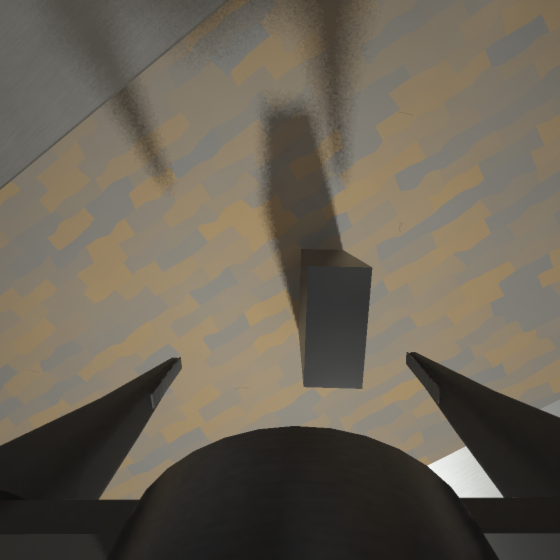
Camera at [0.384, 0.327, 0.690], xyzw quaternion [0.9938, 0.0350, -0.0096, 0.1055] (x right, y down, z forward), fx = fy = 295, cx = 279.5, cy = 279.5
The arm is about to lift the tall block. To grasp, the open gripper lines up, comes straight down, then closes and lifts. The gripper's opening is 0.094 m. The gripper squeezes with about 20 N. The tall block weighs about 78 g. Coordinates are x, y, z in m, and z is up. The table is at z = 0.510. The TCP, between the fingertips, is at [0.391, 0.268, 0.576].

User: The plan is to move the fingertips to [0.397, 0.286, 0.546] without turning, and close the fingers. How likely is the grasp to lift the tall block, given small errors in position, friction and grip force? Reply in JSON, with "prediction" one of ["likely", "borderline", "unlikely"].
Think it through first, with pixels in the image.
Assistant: Open fingertips: [214, 302] and [400, 297]
Their height above the table: 0.036 m
Way in: clear.
The fingers overlap it by 0.028 m from their tips.
Width at the pads: 0.026 m
Once gripped, the pads press on it head-on.
Weight: about 78 g
Center of mass: [326, 307], 0.006 m horizontally from the middle of where it's gripped
The pads can hold that.
Answer: {"prediction": "likely"}
